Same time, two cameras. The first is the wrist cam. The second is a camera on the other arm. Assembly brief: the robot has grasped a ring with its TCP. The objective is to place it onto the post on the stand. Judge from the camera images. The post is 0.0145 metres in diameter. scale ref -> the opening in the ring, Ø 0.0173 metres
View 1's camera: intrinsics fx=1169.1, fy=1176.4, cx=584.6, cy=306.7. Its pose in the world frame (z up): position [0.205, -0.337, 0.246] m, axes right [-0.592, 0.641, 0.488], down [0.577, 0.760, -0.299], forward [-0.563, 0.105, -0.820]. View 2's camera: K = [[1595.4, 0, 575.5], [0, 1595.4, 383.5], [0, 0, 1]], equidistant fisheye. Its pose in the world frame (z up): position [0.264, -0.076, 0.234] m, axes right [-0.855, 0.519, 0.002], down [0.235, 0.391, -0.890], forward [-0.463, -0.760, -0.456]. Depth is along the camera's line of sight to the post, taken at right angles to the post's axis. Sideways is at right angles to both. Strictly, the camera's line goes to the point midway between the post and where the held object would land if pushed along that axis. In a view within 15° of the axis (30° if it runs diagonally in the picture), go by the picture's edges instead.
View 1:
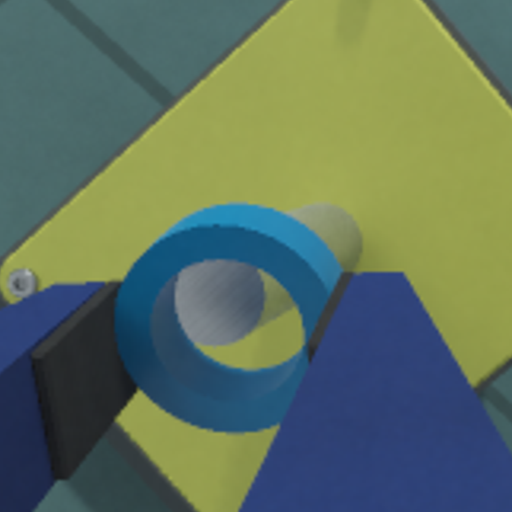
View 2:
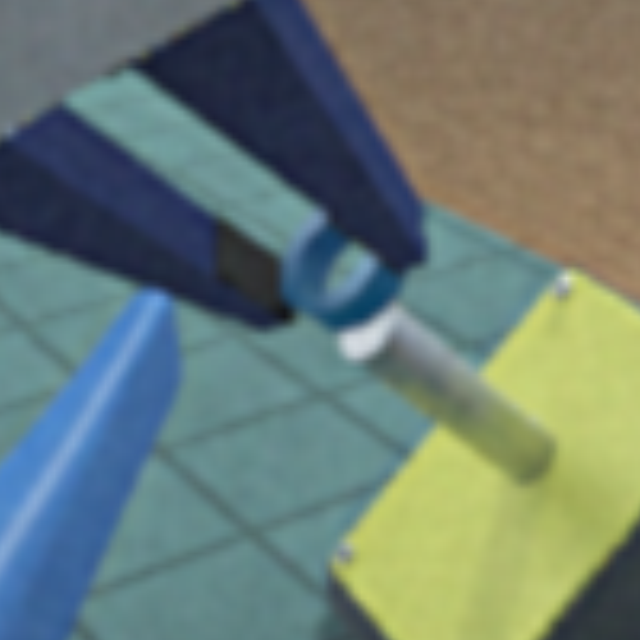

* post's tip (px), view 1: (211, 293)
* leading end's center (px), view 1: (246, 303)
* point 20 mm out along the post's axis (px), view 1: (151, 320)
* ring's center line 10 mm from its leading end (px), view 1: (227, 332)
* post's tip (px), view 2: (367, 328)
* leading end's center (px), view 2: (360, 276)
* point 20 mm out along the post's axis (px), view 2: (303, 277)
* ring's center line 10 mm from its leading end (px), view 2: (330, 254)
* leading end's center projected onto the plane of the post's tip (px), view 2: (401, 309)
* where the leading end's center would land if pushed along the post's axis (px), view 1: (277, 287)

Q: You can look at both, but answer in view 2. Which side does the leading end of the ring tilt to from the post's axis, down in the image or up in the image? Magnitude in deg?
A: 2 deg up

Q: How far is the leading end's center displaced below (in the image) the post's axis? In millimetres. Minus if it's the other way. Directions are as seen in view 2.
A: -7.4

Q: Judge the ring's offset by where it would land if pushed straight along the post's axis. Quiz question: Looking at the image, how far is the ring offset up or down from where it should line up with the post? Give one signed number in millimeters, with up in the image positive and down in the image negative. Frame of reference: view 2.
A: +7.4 mm

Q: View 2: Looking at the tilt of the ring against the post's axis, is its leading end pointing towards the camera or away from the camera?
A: away

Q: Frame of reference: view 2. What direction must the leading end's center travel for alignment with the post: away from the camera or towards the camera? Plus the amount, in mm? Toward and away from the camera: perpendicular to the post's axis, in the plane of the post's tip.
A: 5.3 mm away

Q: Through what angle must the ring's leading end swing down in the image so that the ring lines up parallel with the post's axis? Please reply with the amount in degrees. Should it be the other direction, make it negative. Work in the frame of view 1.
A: 11

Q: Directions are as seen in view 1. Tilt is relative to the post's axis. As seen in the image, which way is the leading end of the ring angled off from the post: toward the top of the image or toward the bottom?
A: top
